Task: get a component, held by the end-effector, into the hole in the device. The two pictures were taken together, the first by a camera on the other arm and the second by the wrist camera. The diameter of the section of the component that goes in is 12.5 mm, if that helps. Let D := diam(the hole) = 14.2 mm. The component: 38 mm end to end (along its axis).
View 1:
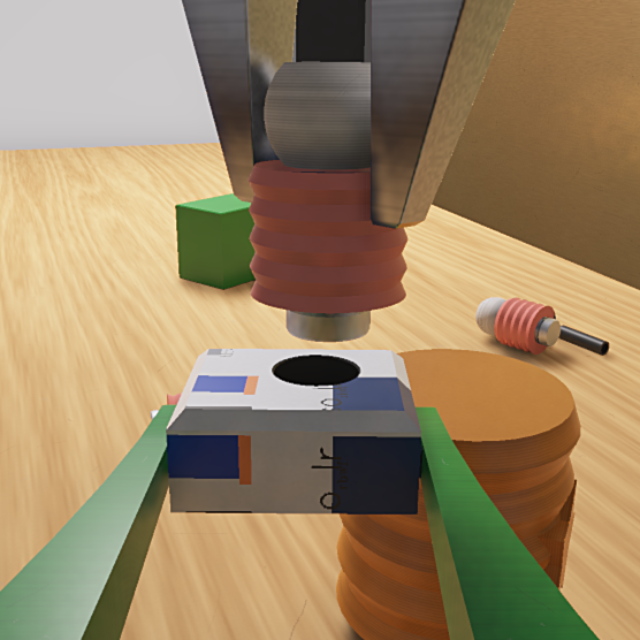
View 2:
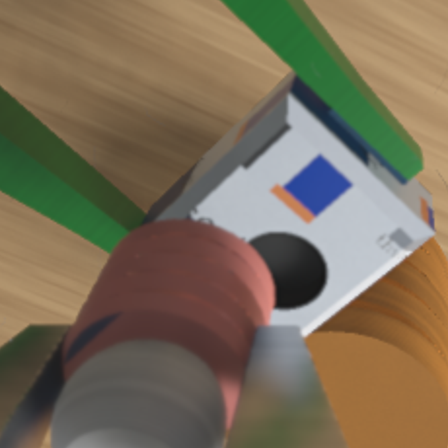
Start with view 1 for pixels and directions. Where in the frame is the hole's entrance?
[316, 369]
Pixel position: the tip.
[328, 330]
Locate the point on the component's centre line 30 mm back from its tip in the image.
[329, 121]
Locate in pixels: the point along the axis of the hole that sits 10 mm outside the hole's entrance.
[316, 312]
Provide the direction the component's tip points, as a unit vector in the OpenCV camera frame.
[-0.01, 0.96, 0.29]
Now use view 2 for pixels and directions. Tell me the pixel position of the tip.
[198, 267]
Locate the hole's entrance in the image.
[281, 272]
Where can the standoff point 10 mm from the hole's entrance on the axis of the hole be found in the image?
[272, 309]
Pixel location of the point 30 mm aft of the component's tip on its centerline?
[143, 419]
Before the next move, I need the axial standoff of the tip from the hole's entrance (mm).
11.0 mm
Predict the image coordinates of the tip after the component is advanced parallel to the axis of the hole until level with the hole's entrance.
[213, 229]
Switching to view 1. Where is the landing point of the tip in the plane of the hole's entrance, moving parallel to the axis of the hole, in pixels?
[327, 398]
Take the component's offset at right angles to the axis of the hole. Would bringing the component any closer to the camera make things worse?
Yes
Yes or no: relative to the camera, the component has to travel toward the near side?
No
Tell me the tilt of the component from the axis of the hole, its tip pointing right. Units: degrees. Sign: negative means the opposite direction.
0
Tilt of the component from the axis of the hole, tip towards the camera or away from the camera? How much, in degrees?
Towards, 1°
